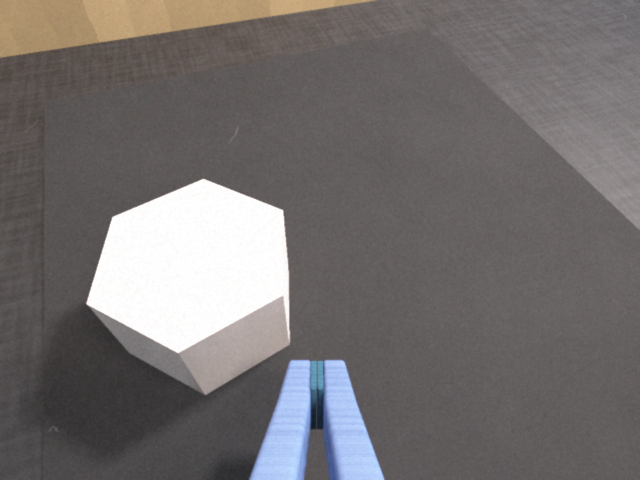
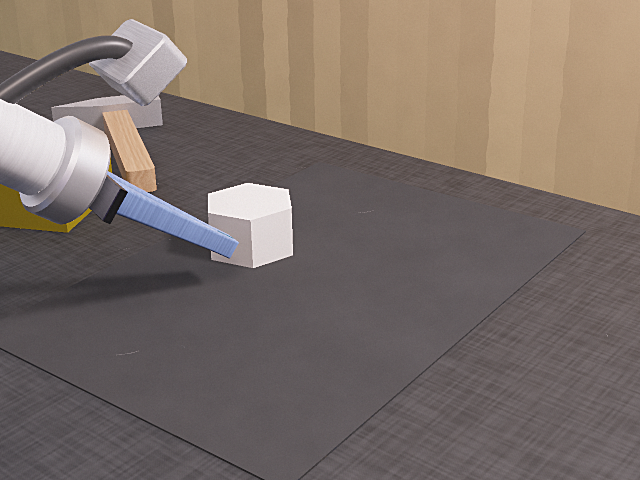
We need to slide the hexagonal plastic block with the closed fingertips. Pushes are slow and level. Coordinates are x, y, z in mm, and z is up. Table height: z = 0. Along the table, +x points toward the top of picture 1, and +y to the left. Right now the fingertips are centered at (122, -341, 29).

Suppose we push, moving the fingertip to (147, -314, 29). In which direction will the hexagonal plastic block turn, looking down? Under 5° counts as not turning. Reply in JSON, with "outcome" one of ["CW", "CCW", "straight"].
{"outcome": "straight"}

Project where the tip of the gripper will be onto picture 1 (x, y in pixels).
(240, 308)
